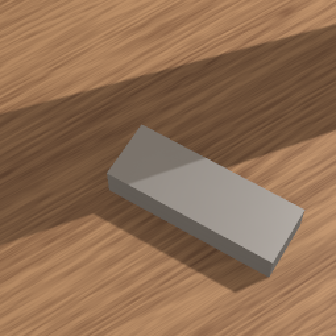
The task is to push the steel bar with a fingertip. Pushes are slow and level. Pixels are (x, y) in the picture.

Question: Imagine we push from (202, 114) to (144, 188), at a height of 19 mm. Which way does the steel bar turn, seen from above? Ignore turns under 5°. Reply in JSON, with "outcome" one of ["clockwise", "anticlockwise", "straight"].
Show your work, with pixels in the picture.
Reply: In the picture, it goes mostly down.
The center of mass is at (204, 199).
The push's line passes left of the center of mass.
Pushing down, left of the center of mass, turns it counterclockwise.
Answer: {"outcome": "anticlockwise"}
